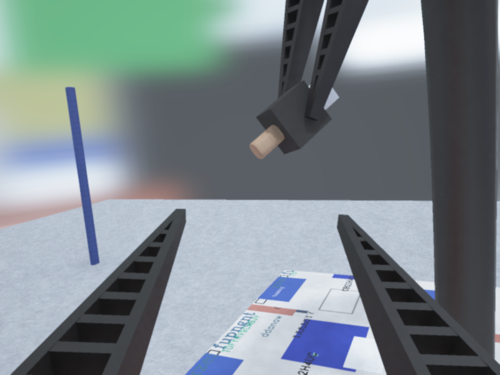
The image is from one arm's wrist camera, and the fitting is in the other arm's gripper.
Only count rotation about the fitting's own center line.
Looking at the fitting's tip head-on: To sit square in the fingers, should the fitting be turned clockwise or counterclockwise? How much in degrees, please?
Clockwise, 14°
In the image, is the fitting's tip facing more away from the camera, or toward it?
Toward
